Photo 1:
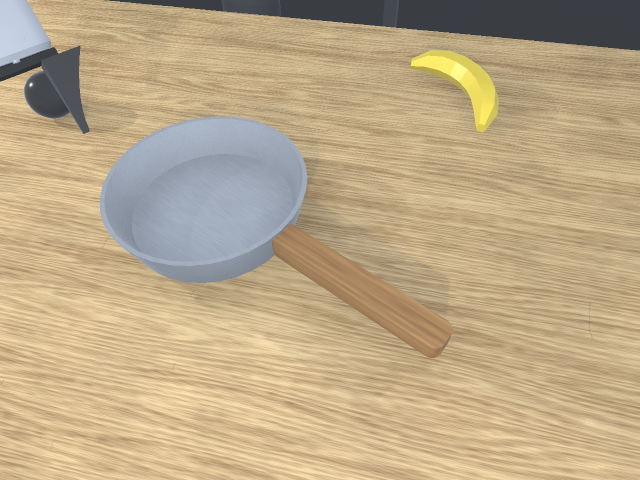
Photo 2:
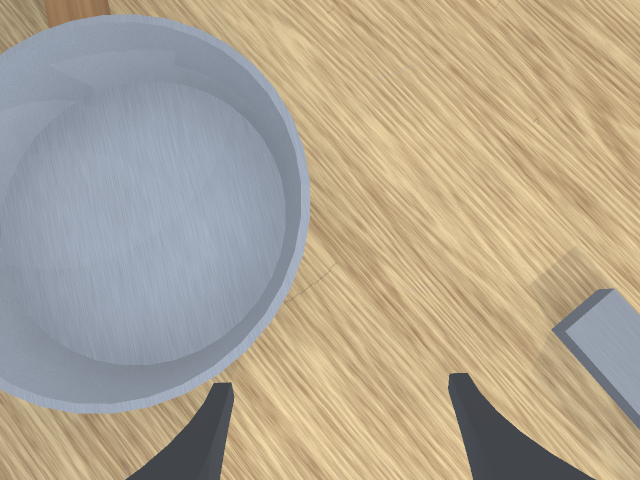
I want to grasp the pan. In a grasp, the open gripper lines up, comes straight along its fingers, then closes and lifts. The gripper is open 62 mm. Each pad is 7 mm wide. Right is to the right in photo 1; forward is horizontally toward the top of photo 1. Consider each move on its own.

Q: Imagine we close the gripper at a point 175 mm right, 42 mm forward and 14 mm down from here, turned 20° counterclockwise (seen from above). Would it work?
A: No.

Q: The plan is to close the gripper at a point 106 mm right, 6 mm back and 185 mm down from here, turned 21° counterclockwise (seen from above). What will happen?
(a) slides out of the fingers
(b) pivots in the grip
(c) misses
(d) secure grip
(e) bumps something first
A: e

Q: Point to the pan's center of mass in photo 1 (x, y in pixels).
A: (220, 208)
